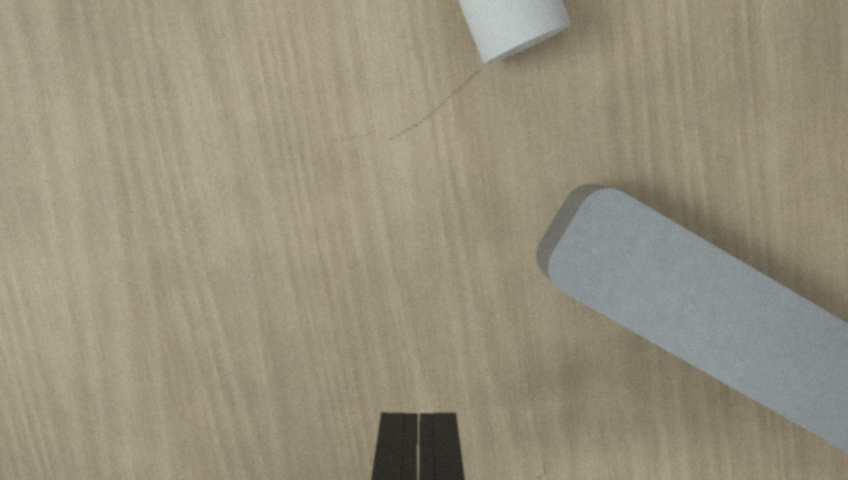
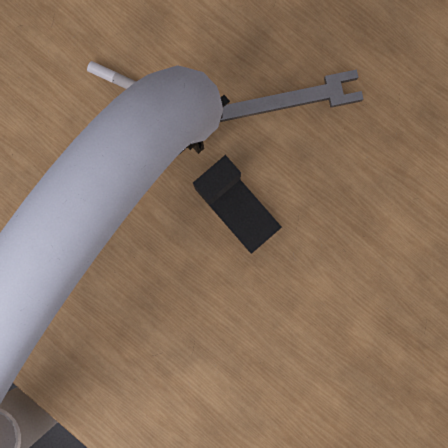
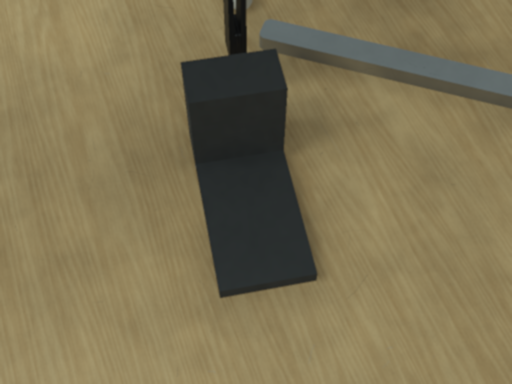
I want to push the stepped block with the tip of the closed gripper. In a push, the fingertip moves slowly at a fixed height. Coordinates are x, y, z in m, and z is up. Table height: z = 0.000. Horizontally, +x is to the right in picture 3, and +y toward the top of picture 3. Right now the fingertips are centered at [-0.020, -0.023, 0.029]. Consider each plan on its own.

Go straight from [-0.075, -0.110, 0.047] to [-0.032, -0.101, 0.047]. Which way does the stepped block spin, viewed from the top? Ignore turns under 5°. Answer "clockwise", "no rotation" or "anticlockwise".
no rotation

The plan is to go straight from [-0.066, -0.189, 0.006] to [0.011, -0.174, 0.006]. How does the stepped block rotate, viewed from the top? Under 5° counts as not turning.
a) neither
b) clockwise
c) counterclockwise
c

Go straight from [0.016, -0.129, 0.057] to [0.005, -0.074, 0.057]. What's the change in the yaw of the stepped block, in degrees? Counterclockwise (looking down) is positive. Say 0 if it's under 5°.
30

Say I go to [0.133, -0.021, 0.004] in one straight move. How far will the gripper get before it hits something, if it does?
About 0.106 m

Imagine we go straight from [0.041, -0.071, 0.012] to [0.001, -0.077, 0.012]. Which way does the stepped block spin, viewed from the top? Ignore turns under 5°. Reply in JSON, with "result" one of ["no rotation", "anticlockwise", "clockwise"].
{"result": "anticlockwise"}

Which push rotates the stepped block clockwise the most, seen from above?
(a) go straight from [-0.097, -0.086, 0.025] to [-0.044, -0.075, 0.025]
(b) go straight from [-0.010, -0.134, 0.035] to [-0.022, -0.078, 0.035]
(a)

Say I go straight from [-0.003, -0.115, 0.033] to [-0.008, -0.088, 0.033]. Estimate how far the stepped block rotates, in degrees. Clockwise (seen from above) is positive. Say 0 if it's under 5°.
-6

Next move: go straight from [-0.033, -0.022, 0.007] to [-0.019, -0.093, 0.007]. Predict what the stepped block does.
It slides along with almost no turn.

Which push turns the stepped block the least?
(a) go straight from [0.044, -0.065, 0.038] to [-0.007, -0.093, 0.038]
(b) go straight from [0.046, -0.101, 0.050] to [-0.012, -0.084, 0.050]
(a)

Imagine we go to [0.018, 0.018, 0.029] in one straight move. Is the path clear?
Yes
